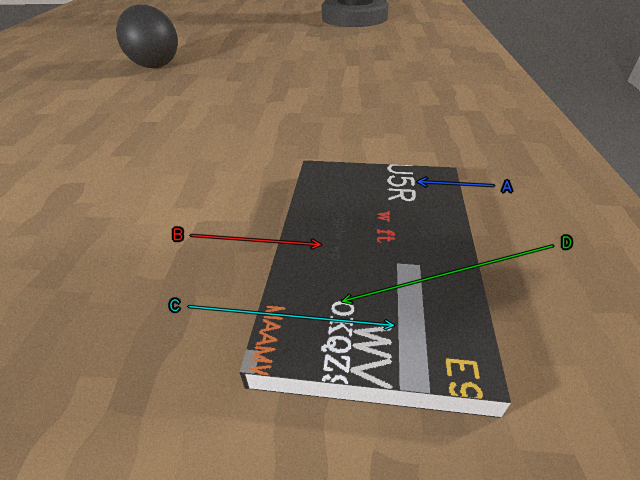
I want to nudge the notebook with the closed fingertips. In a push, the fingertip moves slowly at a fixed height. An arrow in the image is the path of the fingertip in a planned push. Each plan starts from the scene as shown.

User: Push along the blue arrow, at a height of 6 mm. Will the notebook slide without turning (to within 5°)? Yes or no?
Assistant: No

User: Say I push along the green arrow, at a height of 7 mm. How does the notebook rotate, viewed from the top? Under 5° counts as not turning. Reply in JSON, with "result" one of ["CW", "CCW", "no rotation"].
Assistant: {"result": "CW"}
